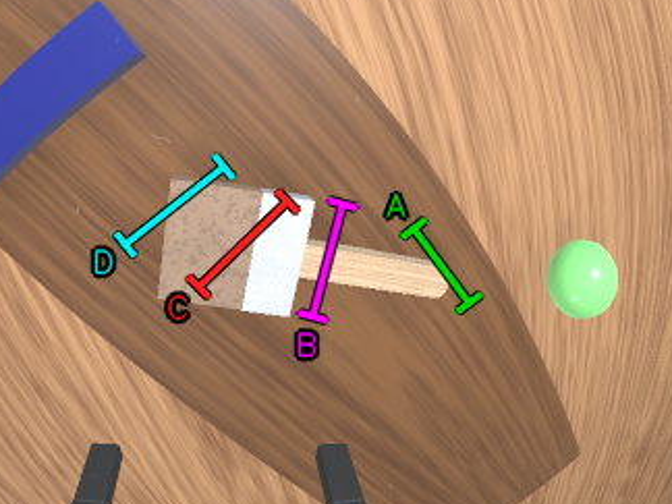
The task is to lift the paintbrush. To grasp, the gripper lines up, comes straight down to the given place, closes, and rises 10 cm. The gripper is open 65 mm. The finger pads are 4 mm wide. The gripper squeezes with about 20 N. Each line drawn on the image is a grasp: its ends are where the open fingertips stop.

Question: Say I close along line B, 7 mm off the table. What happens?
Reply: It's held firmly, and lifts cleanly.
